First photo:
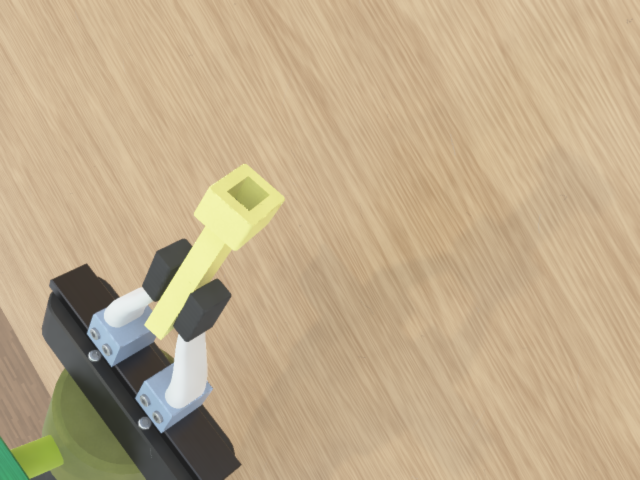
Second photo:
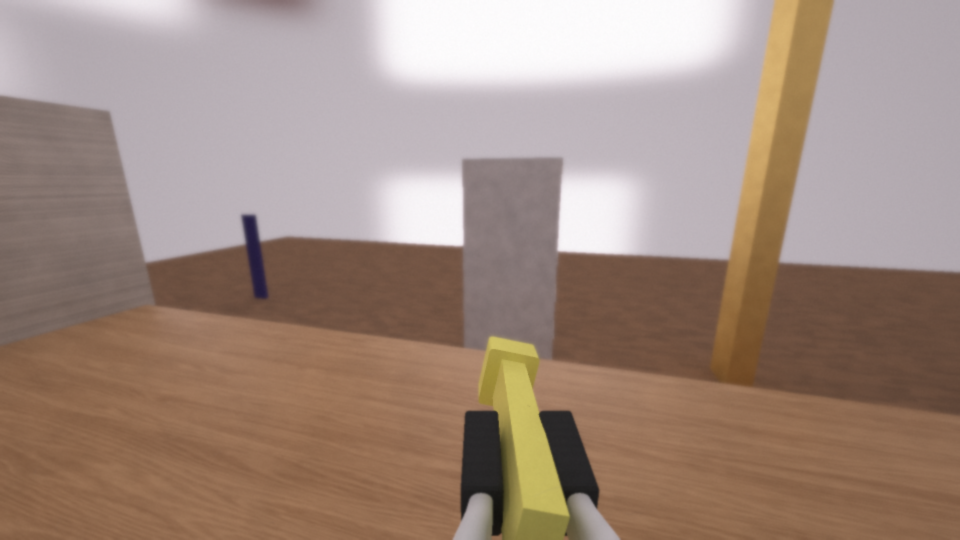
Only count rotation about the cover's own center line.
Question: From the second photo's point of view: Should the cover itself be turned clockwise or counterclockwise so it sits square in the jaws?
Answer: counterclockwise
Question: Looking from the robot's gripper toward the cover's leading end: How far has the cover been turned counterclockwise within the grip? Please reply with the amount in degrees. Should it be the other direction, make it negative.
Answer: -12
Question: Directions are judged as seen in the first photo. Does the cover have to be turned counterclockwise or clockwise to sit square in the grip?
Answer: clockwise
